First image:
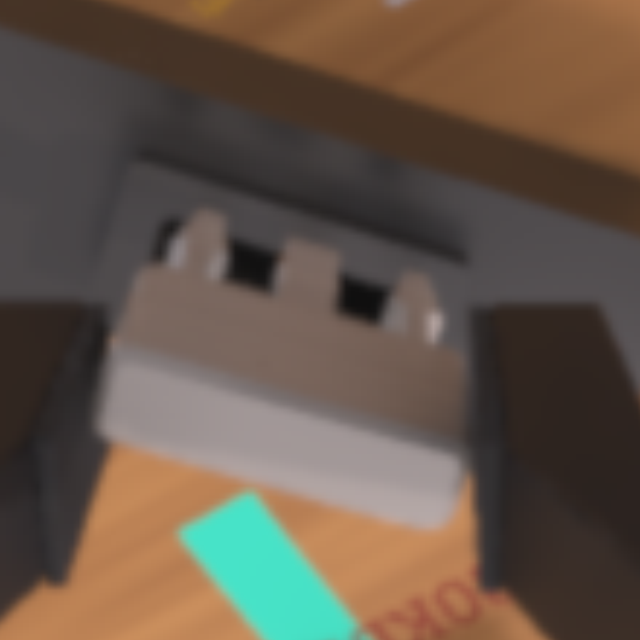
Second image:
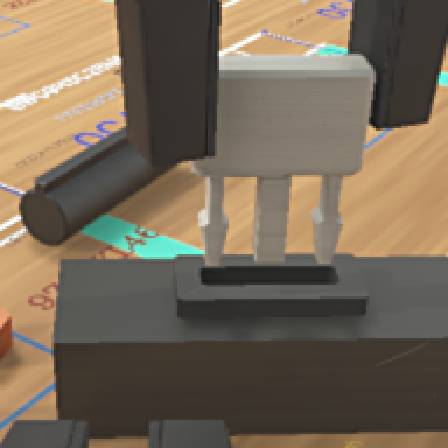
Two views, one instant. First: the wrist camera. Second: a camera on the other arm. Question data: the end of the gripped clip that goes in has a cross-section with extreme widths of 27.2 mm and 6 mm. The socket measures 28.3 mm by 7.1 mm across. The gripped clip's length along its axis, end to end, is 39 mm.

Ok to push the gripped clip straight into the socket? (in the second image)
Not yet. Move the gripped clip 1 mm to the right and 6 mm further from the camera. Then guide it straight in.
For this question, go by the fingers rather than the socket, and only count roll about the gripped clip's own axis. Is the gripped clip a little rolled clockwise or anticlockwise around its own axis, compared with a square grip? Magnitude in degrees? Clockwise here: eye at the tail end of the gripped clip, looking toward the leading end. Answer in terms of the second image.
clockwise, 18 degrees
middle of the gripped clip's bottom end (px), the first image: [306, 268]
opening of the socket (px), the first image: [279, 284]
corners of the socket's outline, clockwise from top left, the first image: [162, 214], [414, 295], [393, 352], [144, 273]
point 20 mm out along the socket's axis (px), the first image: [265, 363]
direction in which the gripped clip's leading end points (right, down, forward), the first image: [0.00, -0.29, 0.96]
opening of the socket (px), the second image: [269, 275]
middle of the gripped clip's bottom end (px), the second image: [267, 256]
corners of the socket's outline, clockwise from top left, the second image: [198, 266], [334, 265], [340, 284], [201, 285]
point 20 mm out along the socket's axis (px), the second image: [276, 187]
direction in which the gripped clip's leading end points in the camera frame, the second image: [-0.02, 0.82, 0.57]
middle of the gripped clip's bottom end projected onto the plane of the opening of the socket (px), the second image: [264, 291]
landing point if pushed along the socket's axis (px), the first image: [310, 240]
